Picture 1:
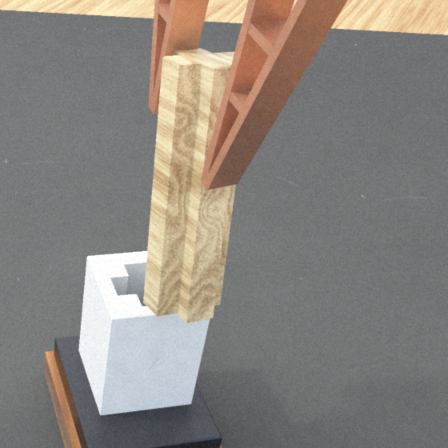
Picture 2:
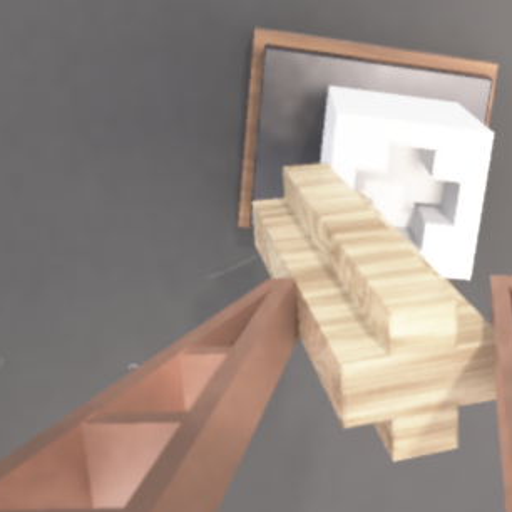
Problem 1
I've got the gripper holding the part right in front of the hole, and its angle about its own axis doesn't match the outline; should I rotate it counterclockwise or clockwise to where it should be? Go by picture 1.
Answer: Rotate it 9° clockwise.
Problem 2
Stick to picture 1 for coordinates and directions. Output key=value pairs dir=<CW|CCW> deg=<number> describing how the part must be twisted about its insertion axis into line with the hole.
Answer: dir=CW deg=9
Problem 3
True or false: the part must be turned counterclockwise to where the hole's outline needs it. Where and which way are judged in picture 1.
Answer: False
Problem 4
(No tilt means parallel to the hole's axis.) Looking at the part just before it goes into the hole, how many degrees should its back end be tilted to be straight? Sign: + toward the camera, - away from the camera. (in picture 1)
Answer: +10°
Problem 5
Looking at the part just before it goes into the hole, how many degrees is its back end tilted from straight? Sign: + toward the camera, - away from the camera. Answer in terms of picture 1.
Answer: -10°
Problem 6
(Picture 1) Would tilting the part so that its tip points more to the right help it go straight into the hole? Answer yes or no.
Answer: no
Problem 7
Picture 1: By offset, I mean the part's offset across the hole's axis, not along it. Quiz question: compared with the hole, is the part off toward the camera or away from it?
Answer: Toward it
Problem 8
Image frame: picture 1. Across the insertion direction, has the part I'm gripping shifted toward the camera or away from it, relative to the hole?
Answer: It has shifted toward the camera.
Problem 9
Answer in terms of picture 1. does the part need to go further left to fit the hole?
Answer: yes
